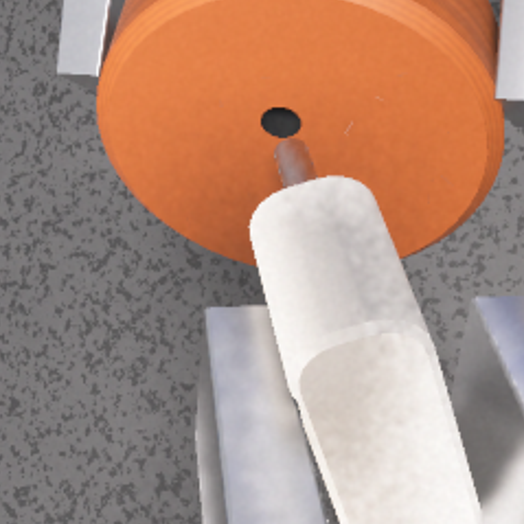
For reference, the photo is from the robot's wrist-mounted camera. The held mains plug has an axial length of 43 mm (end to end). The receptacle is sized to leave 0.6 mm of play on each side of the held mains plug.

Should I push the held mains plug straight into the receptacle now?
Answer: Not yet. Swing the held mains plug's tail end 16 deg left and 7 deg away from the camera, pivoting on its leading end. Twist it 3 deg counterclockwise, as seen from its tail end. Shift the held mains plug 2 mm left and 6 mm away from the camera. Then push it straight in.
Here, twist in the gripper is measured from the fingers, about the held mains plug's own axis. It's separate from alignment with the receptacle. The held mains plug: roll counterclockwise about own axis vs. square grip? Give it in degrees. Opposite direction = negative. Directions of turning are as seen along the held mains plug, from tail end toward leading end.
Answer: 19
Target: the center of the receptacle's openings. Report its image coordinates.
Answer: [300, 172]
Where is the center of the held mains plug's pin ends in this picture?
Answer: [308, 203]
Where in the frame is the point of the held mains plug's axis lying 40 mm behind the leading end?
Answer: [385, 440]
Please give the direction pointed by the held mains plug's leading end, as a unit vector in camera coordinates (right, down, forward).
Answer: [-0.06, -0.52, 0.85]
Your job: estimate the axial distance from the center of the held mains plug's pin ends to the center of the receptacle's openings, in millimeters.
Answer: 12 mm
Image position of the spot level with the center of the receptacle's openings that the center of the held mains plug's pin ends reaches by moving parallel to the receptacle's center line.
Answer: [315, 144]
